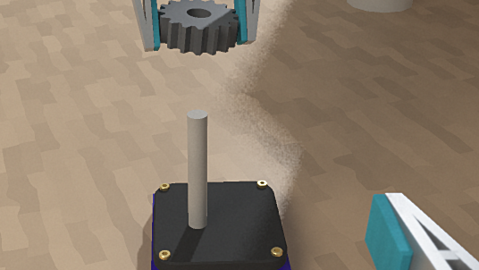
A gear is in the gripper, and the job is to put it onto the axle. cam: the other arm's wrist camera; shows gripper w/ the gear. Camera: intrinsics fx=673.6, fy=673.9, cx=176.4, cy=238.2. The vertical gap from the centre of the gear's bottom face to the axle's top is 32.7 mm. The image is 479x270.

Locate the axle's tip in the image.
(197, 114)
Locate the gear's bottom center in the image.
(196, 38)
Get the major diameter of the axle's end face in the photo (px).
21 px
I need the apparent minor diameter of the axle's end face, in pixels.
9 px
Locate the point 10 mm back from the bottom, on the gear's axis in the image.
(198, 13)
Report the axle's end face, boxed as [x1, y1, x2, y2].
[186, 109, 207, 118]
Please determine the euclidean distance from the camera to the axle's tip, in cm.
29.2 cm
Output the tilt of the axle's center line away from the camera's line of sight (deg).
63.5°
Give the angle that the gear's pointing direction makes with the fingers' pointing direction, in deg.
31.8°
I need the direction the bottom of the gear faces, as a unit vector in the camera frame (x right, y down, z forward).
[-0.07, 0.77, 0.63]
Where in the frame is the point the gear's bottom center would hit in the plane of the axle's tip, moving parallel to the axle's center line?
(197, 113)
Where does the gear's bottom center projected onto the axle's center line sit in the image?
(196, 39)
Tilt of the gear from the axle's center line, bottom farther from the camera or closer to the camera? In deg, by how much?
Farther, 2.4°
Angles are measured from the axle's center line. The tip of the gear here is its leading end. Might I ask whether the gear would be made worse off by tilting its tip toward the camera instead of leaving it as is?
No
